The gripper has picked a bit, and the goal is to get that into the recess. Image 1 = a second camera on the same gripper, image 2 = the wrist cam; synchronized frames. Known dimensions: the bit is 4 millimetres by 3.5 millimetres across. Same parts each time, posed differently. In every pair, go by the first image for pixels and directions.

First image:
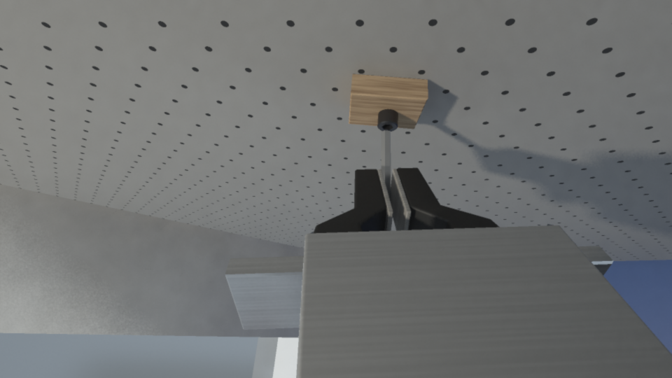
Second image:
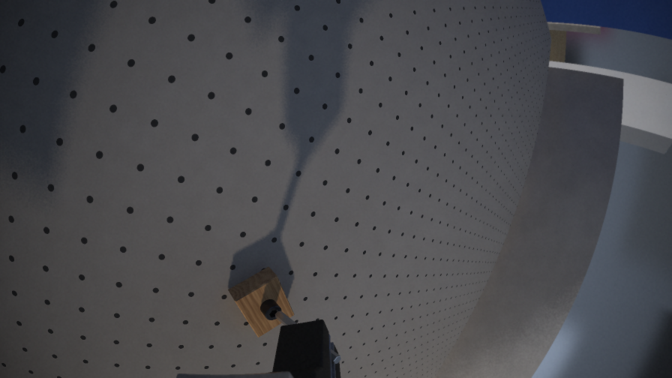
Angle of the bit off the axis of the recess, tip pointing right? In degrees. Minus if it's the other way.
-3
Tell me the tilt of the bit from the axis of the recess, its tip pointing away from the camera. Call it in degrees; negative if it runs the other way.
-8
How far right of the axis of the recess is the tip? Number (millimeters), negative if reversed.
-1
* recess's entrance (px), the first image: [387, 127]
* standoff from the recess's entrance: 1 mm

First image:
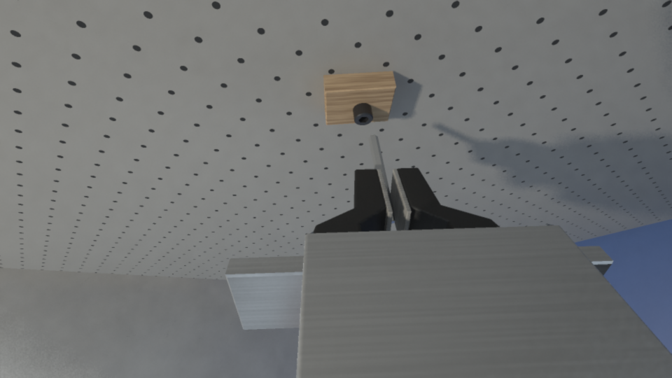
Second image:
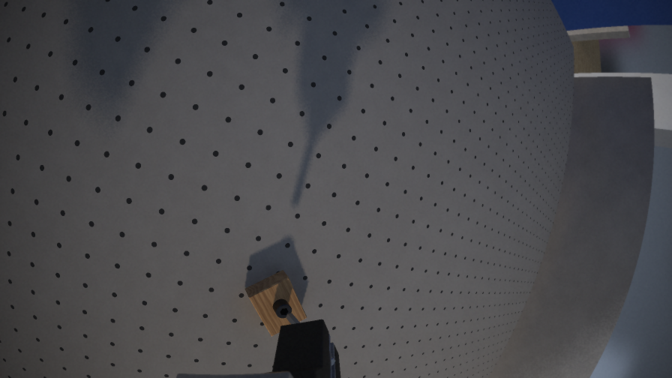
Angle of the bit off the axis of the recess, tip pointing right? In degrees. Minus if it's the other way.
-2
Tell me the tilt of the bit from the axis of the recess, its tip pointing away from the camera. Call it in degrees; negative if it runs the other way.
-4
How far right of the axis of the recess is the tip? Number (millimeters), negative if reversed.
3
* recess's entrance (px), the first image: [363, 120]
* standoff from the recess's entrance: 8 mm

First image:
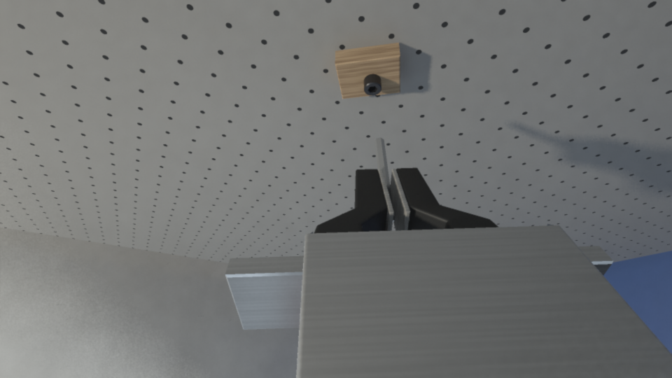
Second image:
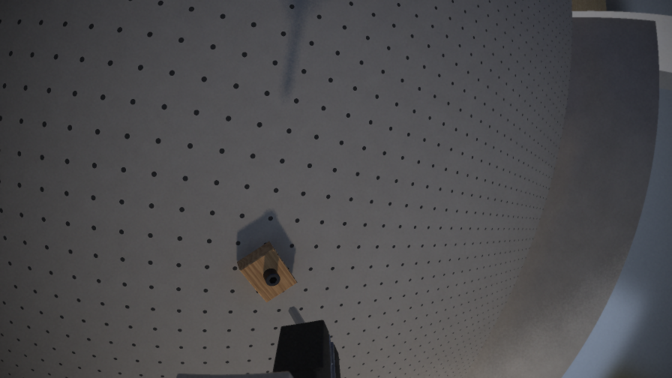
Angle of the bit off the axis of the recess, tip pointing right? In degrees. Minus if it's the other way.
-3
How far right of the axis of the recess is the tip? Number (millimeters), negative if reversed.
2
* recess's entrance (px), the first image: [372, 89]
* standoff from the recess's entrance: 28 mm

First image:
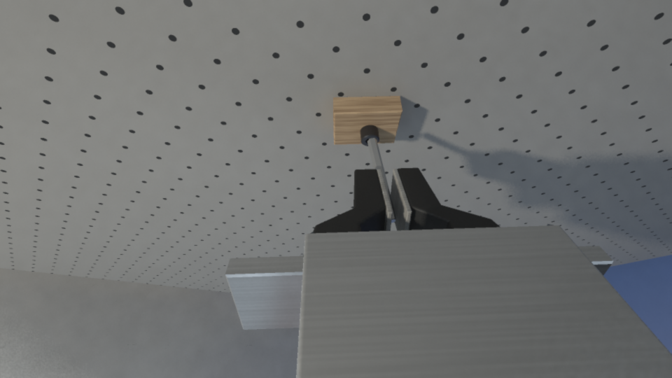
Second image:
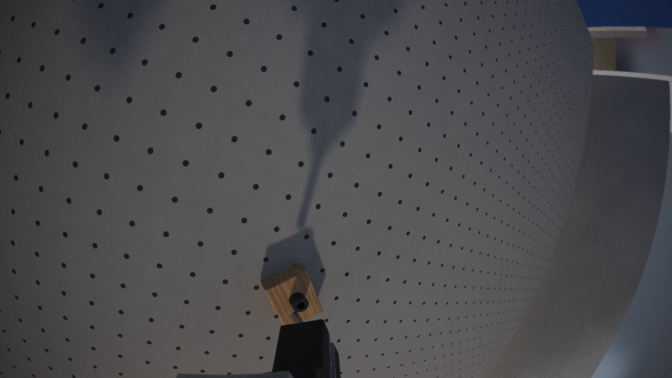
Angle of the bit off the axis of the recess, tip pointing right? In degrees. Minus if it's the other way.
-6
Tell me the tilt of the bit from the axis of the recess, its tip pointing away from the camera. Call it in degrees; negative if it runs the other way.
-1
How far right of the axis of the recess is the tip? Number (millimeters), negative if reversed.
1
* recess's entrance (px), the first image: [370, 141]
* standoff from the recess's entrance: 3 mm

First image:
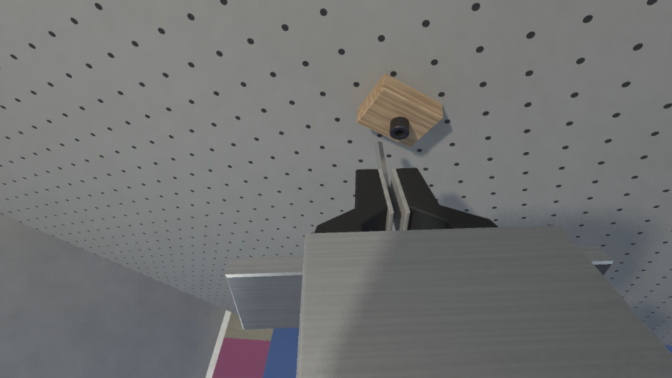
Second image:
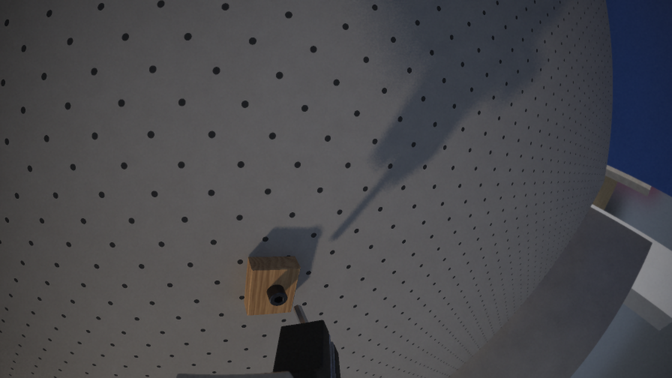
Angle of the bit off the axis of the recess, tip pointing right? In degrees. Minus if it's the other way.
-10
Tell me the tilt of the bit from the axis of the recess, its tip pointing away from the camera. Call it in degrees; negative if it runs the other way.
0
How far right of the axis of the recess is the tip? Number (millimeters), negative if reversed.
-9
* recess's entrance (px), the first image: [399, 133]
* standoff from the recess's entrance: 1 mm

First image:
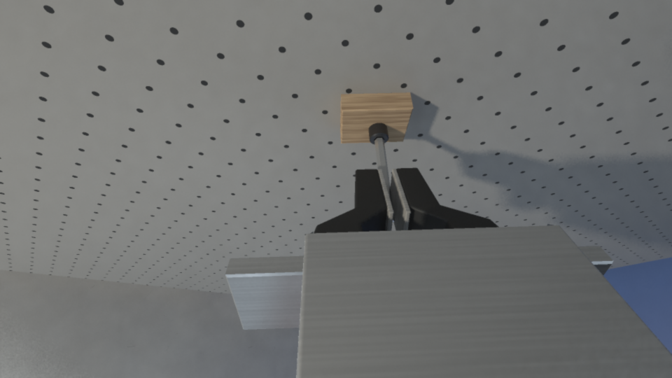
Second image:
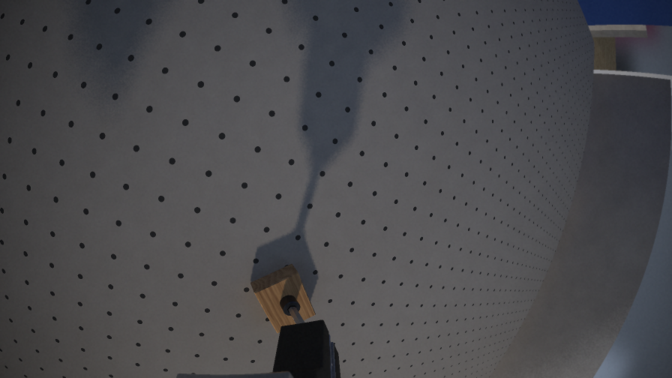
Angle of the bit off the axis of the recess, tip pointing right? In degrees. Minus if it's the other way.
0
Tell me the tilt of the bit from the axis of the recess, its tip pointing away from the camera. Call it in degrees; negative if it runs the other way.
0
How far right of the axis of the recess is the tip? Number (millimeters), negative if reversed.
0
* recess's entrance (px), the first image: [379, 139]
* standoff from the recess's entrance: 0 mm
